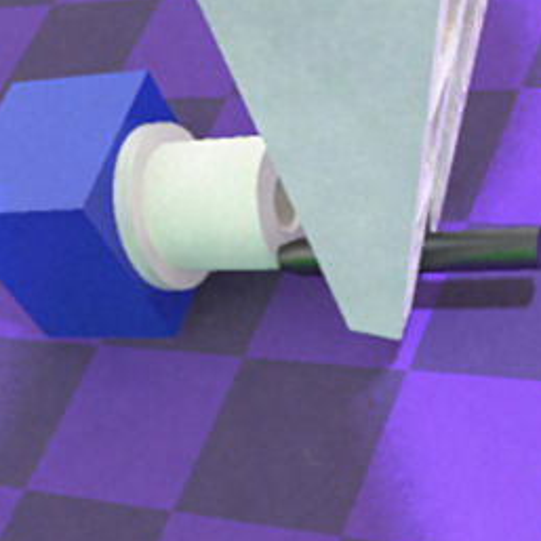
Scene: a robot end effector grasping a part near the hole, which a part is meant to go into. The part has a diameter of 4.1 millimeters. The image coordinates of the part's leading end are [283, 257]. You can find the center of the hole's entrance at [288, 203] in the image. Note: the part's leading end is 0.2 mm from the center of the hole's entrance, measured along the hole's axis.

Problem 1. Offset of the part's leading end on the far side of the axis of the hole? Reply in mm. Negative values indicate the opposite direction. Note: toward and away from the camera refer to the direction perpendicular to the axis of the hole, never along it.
-2
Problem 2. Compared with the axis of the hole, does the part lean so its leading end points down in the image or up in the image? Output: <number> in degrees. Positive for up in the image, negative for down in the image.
0
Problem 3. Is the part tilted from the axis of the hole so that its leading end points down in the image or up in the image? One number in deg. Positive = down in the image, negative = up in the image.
0
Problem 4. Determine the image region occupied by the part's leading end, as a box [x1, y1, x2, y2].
[276, 244, 289, 271]
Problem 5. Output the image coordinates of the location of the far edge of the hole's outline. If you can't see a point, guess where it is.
[299, 203]
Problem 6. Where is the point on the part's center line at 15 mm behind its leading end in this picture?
[412, 253]
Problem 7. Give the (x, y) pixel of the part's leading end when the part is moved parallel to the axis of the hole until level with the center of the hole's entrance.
[281, 257]
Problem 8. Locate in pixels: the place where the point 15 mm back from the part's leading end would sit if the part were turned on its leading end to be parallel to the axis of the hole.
[412, 254]
